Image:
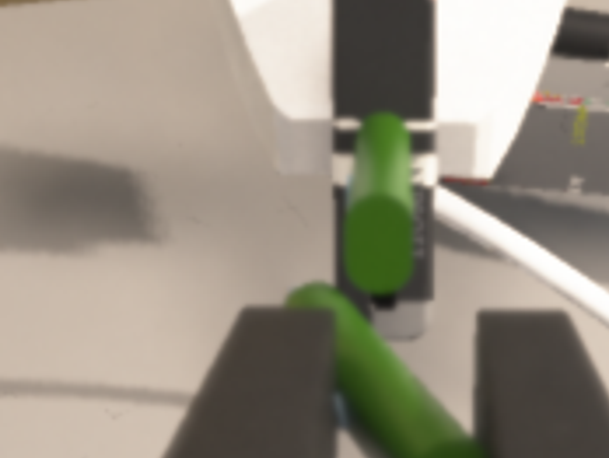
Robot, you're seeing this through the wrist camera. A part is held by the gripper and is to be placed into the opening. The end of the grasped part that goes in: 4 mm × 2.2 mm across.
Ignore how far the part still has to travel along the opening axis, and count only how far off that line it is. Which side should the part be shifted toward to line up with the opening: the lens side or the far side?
the far side
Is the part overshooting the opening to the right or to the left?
left
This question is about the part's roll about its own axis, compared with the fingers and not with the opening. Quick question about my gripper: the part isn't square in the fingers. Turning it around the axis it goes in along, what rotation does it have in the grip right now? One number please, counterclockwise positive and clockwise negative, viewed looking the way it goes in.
13°
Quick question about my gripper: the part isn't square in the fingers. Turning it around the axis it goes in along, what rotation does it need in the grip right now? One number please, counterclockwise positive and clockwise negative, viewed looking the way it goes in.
-13°
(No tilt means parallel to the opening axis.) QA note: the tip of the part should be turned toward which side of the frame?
Right
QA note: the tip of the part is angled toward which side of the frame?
Left
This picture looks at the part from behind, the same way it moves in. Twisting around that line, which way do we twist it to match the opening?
Clockwise.
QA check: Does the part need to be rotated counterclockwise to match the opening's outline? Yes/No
No
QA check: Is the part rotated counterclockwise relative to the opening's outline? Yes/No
Yes
